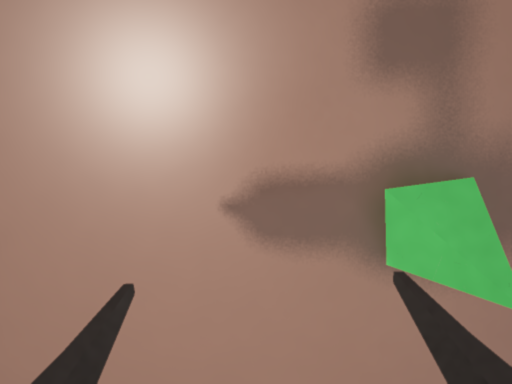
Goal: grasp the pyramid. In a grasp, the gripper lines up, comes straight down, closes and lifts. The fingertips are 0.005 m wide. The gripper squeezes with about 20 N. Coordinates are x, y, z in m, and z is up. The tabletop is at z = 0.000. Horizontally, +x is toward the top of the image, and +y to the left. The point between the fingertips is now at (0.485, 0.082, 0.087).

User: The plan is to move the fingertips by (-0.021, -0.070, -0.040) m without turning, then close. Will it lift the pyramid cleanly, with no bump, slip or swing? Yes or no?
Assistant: Yes
